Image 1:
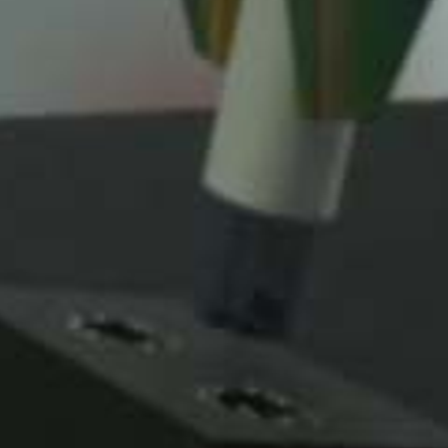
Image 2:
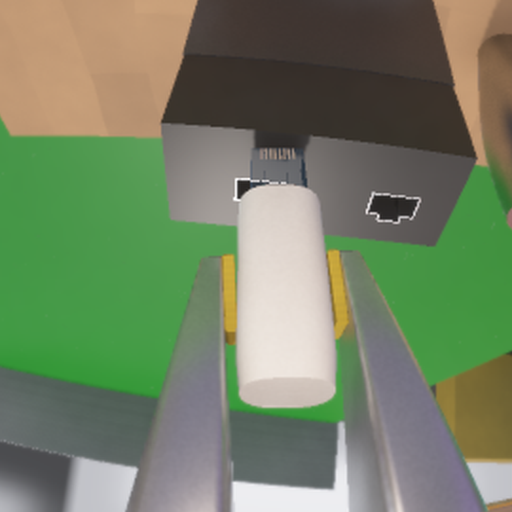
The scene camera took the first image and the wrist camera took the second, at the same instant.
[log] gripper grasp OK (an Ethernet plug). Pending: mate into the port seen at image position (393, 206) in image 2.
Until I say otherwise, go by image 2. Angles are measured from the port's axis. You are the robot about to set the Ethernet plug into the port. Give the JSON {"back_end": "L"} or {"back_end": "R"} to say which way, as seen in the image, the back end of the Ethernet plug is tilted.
{"back_end": "R"}
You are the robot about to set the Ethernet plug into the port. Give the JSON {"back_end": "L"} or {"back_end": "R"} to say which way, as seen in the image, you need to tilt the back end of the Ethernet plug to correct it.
{"back_end": "L"}
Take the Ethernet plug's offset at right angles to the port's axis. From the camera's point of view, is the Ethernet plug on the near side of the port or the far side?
The near side.
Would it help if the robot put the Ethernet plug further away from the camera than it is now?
Yes
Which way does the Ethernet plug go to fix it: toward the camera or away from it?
Away from the camera, 20 mm.
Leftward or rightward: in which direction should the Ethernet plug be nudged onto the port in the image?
Rightward
